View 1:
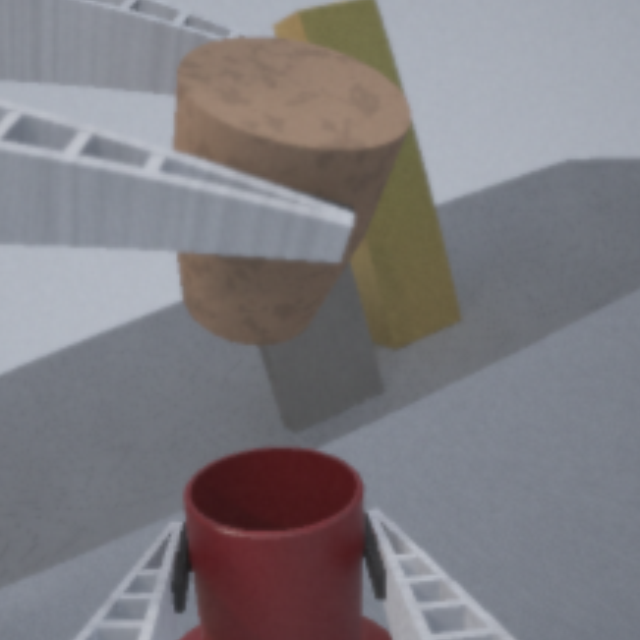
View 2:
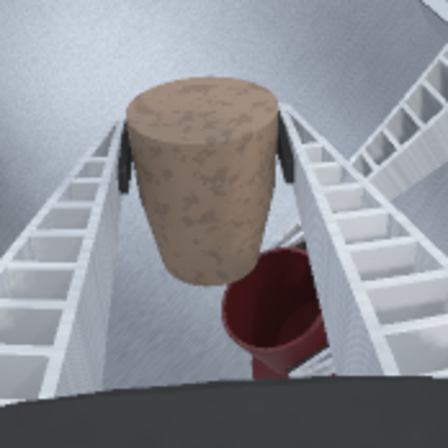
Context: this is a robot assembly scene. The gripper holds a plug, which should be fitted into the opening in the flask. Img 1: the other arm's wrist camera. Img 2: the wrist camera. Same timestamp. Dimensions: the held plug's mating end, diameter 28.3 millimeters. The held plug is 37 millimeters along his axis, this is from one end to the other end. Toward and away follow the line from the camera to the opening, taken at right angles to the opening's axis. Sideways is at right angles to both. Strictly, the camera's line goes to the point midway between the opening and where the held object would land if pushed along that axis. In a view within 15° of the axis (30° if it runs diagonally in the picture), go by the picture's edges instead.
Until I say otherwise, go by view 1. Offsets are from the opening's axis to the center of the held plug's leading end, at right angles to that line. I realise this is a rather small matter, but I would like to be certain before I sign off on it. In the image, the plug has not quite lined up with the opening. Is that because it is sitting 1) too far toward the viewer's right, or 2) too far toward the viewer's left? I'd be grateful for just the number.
2

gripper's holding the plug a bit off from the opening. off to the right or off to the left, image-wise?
to the left

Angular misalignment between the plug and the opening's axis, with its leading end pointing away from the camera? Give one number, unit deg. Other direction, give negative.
29.6

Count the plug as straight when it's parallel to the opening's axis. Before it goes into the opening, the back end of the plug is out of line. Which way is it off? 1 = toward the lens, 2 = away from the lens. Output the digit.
1

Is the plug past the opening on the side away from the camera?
Yes

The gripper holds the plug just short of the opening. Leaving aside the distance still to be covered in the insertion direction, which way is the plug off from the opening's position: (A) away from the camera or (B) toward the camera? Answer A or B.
A

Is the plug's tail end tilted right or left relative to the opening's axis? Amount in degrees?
right, 12.5°

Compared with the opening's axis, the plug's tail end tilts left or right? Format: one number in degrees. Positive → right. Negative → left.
12.5
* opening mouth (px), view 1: [273, 486]
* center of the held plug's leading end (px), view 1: [248, 295]
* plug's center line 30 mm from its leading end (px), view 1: [285, 133]
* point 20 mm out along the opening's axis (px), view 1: [266, 377]
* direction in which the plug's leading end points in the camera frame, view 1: [-0.15, 0.63, 0.76]
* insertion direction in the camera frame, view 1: [0.08, 0.93, 0.36]
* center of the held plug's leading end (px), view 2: [210, 255]
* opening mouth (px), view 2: [273, 297]
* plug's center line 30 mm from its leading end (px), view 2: [203, 139]
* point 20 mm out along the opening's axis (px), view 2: [241, 267]
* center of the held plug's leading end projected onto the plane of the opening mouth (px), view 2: [268, 307]
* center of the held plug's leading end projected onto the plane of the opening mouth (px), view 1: [261, 480]
